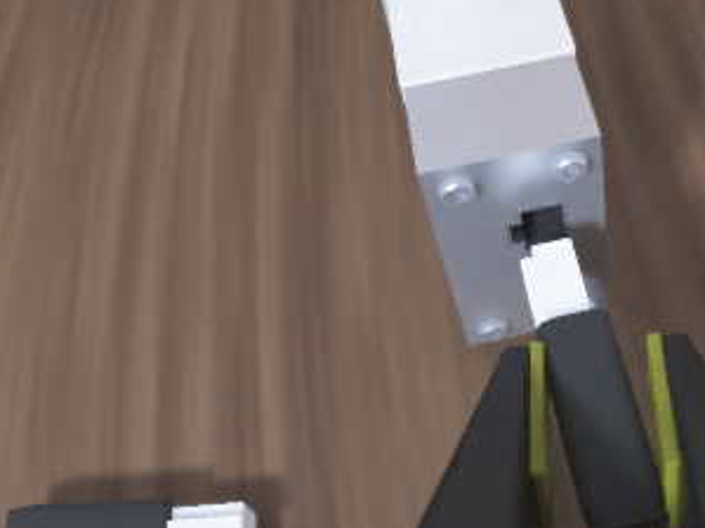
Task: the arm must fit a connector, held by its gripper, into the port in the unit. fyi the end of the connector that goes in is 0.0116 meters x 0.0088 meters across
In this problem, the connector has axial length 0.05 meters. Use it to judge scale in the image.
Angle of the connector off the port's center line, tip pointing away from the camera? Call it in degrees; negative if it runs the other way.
0
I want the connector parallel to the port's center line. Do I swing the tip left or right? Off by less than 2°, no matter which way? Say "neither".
neither
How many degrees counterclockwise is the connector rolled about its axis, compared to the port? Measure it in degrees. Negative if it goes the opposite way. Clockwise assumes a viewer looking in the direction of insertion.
0
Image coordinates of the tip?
(552, 259)
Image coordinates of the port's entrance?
(543, 228)
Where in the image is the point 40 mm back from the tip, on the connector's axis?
(613, 474)
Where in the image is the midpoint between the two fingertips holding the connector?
(597, 370)
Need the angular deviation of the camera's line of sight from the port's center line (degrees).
57°
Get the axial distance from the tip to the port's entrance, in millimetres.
6.6 mm
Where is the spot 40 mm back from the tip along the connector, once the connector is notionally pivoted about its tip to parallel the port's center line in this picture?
(614, 474)
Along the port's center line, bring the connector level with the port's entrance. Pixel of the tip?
(544, 228)
